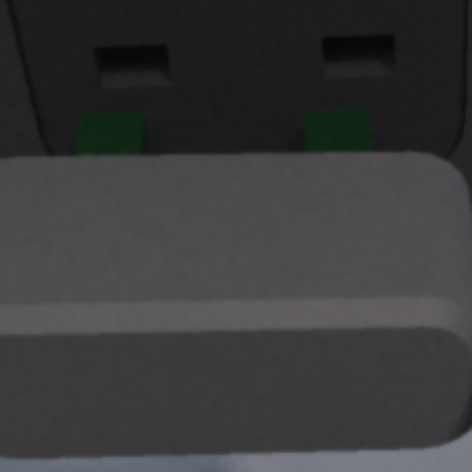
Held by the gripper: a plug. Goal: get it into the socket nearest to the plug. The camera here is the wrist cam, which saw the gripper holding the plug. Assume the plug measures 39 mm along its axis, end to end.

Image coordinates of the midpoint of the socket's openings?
(246, 61)
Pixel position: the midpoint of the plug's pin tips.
(226, 125)
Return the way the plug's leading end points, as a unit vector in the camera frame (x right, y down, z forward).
[-0.06, -0.73, 0.68]
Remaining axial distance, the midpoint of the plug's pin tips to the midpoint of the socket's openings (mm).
2 mm
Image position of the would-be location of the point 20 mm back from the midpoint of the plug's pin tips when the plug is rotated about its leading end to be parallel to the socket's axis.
(223, 265)
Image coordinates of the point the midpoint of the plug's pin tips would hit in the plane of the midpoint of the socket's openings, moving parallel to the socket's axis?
(226, 113)
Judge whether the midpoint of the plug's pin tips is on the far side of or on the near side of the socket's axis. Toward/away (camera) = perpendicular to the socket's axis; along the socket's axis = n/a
far side
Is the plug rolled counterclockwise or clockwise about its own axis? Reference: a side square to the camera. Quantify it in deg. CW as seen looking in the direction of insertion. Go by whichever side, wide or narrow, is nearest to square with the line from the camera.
5.2° counterclockwise
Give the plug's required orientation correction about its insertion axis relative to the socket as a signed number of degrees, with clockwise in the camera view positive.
-2.3°
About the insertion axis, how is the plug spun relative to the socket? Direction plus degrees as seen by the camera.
CW 2.3°
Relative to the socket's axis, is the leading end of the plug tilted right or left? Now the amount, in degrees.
0.5° right
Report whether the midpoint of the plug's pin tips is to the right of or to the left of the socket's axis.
left
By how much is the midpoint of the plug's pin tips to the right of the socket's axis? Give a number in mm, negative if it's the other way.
-2
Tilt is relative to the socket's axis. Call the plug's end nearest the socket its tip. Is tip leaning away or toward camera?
away
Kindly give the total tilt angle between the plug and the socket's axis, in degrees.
4.8
